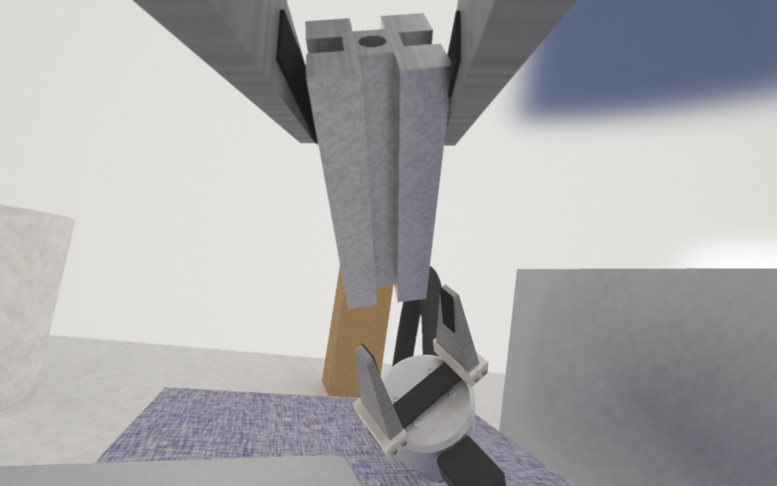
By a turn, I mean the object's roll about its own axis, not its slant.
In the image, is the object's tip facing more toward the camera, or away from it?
away
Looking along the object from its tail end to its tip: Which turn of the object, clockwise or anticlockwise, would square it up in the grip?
clockwise
